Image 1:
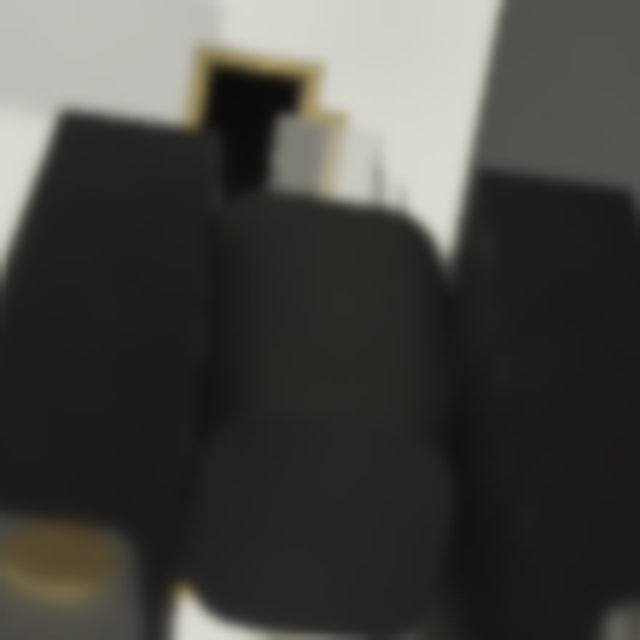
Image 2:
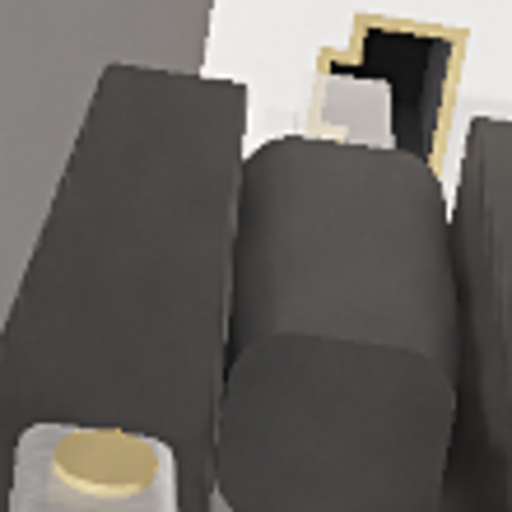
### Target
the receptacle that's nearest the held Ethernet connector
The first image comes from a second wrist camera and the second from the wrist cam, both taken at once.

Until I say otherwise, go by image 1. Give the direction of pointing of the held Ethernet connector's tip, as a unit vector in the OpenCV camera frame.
[0.02, -0.32, 0.95]

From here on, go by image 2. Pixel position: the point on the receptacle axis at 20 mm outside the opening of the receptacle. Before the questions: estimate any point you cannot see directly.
(404, 209)

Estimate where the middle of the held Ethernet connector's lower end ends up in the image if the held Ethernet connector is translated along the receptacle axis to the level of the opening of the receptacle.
(332, 100)

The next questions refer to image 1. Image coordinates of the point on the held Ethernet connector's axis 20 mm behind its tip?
(317, 335)

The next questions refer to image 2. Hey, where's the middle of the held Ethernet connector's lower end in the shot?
(333, 146)

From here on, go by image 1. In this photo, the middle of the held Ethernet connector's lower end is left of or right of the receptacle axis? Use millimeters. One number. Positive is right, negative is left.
5.0

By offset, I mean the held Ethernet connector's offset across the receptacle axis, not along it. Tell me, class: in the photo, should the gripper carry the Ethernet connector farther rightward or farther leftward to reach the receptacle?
It should carry it farther leftward.

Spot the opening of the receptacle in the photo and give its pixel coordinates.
(244, 147)

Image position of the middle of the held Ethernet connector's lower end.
(317, 201)

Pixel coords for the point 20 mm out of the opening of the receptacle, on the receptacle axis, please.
(236, 267)

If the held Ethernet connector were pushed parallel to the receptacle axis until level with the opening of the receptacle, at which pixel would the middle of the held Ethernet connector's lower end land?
(316, 149)

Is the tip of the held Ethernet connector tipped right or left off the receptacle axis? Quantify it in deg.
0 degrees

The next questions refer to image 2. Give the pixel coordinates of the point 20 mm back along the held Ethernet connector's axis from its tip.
(333, 264)

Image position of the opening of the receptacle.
(396, 103)
